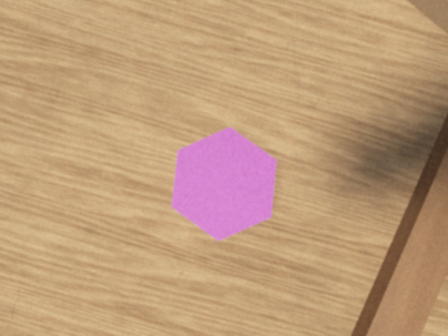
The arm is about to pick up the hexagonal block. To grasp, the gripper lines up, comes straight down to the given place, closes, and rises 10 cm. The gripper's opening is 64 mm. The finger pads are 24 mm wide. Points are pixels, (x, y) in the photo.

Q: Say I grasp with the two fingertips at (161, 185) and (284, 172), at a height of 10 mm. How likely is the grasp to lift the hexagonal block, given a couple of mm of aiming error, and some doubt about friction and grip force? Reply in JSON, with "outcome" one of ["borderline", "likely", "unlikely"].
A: {"outcome": "likely"}
